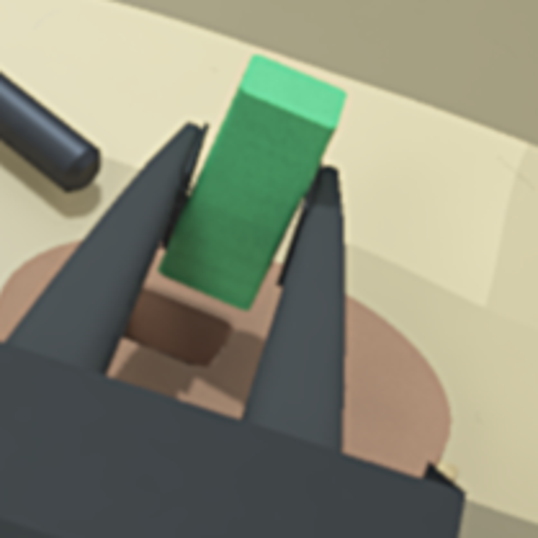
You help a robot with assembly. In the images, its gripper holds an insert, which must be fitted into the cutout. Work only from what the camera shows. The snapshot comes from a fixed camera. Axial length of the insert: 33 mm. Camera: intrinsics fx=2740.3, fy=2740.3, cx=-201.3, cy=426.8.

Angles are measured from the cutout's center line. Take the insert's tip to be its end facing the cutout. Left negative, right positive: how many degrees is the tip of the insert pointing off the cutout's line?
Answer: -6°
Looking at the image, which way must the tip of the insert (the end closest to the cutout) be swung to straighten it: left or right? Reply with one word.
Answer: right
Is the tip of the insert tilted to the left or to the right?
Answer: The tip is tilted to the left.
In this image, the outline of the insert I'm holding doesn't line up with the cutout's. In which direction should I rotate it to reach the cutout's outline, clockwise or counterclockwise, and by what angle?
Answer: Clockwise, 9°.
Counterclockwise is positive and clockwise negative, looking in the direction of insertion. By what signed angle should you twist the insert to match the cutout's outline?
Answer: -9°
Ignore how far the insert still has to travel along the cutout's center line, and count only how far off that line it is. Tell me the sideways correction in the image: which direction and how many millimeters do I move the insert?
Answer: Left, 3 mm
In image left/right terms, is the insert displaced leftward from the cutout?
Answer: No
